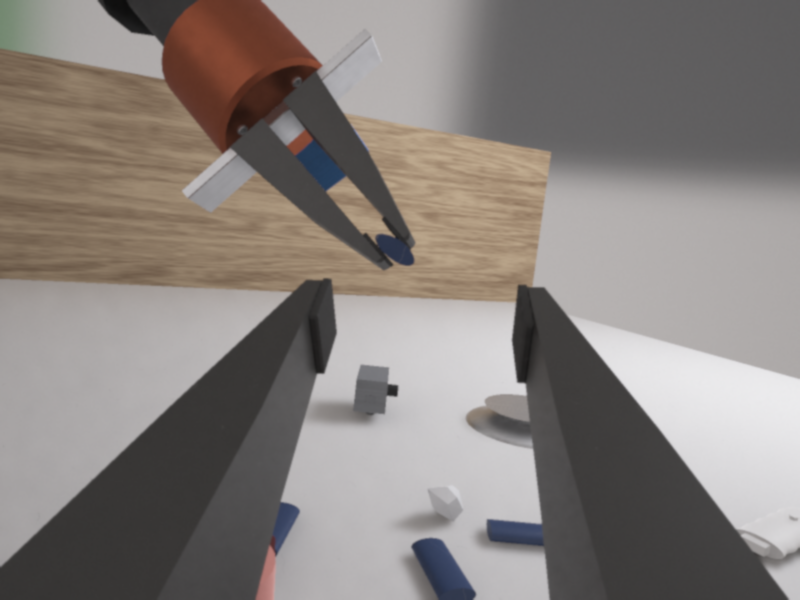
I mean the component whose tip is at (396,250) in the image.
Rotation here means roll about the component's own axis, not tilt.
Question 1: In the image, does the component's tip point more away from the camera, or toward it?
toward
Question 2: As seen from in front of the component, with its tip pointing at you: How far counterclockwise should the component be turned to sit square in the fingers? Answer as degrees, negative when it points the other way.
-12
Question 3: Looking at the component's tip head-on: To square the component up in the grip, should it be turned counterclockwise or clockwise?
clockwise
